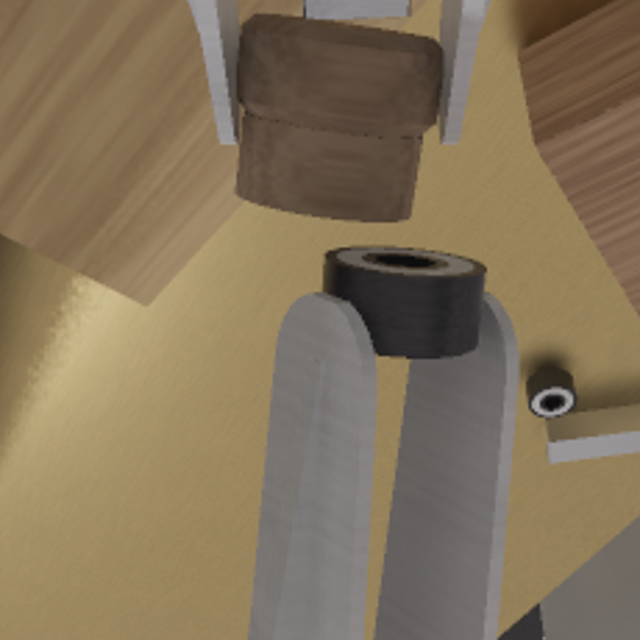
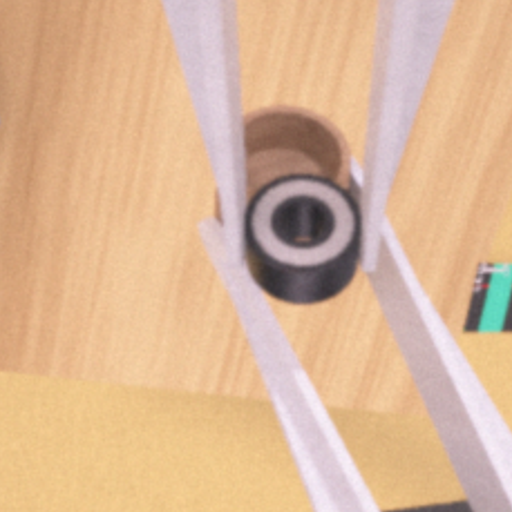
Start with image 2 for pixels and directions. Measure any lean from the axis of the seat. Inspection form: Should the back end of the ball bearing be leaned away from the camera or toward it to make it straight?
The back end should be leaned 3° away from the camera.
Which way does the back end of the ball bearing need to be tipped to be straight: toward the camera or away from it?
The back end needs to be tipped away from the camera.
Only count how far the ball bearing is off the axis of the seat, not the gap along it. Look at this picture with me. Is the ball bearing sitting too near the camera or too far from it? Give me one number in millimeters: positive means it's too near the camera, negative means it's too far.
+25.2 mm
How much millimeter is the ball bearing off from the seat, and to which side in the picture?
4.3 mm to the right
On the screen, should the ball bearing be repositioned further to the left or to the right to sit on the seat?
It should be repositioned further to the left.
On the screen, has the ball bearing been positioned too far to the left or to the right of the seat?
It has been positioned too far to the right.
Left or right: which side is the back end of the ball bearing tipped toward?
Left
